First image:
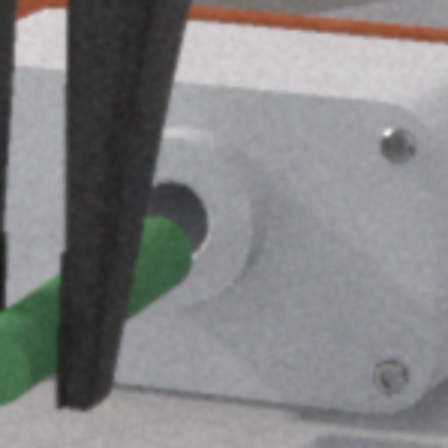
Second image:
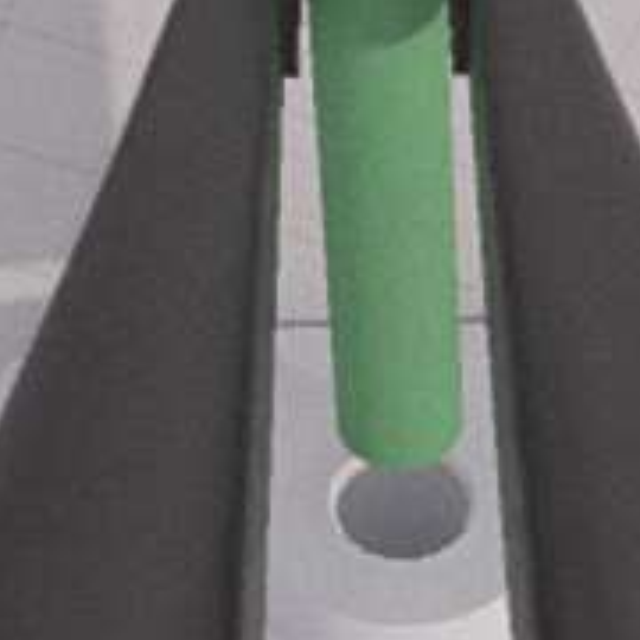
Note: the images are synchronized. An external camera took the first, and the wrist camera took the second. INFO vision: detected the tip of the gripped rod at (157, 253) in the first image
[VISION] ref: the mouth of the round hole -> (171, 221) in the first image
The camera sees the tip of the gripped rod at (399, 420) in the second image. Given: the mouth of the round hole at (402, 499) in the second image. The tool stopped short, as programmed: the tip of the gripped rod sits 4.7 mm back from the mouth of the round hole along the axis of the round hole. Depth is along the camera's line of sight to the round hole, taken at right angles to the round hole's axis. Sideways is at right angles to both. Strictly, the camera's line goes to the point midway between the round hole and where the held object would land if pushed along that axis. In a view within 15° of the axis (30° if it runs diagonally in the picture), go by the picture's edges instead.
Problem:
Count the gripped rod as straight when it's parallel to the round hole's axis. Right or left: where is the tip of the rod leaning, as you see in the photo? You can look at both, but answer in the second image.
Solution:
right
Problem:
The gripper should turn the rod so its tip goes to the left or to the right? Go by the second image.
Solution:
So the tip goes to the left.
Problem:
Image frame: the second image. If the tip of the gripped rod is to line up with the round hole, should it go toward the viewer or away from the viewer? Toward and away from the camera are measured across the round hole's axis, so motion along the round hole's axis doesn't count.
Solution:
toward
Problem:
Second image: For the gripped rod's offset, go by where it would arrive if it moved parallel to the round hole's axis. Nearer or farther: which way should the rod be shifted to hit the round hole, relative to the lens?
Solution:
Nearer
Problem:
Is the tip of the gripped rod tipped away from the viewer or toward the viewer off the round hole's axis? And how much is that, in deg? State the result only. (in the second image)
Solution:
1° toward
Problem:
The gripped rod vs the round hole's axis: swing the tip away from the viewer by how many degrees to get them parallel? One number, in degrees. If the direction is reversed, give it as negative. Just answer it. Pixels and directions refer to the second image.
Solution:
1
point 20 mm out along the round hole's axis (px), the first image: (113, 254)
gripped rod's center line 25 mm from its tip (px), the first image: (88, 300)
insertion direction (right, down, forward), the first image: [0.36, -0.26, 0.90]
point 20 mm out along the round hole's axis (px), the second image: (398, 297)
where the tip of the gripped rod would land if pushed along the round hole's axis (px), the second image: (400, 465)
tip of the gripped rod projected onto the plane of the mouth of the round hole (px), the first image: (171, 245)
